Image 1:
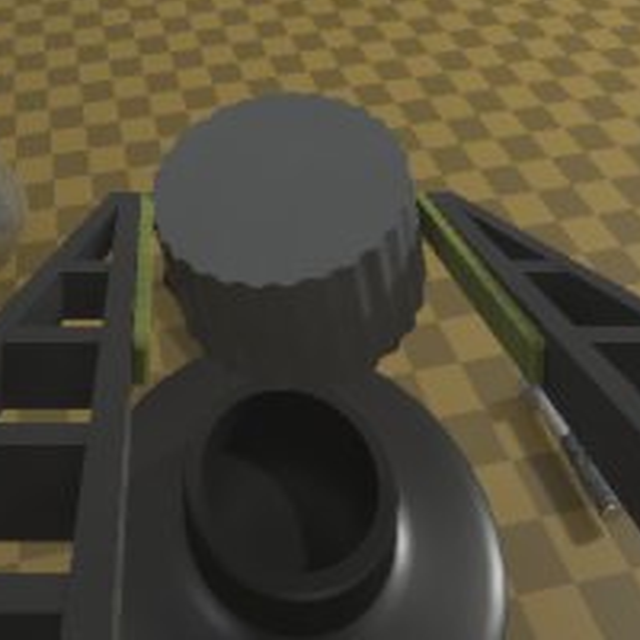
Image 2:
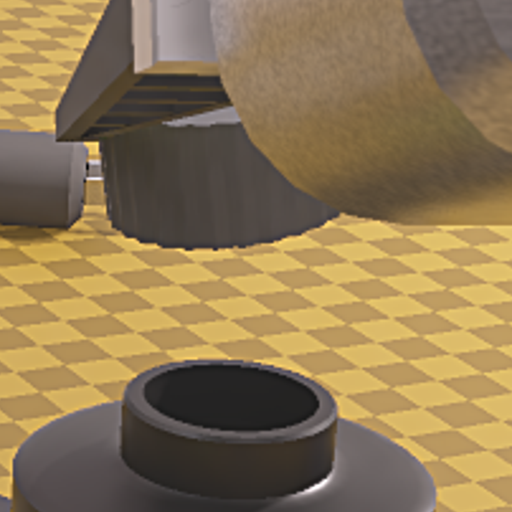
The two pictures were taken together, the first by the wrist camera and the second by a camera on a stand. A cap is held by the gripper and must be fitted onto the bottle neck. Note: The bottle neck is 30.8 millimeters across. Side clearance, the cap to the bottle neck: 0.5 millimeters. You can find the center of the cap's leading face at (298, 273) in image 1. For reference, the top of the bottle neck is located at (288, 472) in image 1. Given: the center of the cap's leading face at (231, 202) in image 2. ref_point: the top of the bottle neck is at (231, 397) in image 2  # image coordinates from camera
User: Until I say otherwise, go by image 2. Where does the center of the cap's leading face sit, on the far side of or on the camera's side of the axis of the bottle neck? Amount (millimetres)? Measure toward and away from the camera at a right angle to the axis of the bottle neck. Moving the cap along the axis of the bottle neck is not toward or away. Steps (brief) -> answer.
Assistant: Image 2: lower end at (231, 202), bottle neck at (231, 397)
Image 1: lower end at (298, 273), bottle neck at (288, 472)
Let g be the gap along the axis, d the offset away from image 2's camera, and s the offset to the right in image 2
s ≈ -2.1 mm
In image 2 it looks 27.8 mm out along the axis: 0.93 g + 0.37 d = 27.8
In image 1 it looks 23.9 mm out along the axis: 0.53 g + 0.82 d - 0.22 s = 23.9
Solving: g = 24.9 mm, d = 12.5 mm
Answer: 12.5 mm to the far side
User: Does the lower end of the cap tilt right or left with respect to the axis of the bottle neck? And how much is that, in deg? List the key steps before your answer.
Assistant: Lower end at (231, 202)
10 mm back along its center line: (224, 137)
If it were straight, that would be at (236, 135)
The difference has a component of 11.7 px left
At about 7.04 px/mm, that's 11.7 / 7.04 = 1.7 mm
Its back end leans asin(1.7 / 10) = 10° that way, so its lower end points right
Answer: 10° right
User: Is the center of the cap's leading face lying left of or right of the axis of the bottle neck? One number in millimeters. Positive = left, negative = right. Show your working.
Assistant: Lower end at (231, 202), bottle neck at (231, 397)
Gap along the axis ≈ 24.9 mm
Pushed straight on, it lands at (219, 363)
Its miss has a component of 14.5 px left
Scale that way ≈ 6.93 px/mm
Offset = 14.5 / 6.93 = 2.1 mm
Answer: 2.1
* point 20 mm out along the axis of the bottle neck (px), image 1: (289, 377)
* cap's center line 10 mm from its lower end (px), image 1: (286, 221)
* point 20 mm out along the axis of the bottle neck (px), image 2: (241, 264)
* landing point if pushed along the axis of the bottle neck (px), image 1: (297, 390)
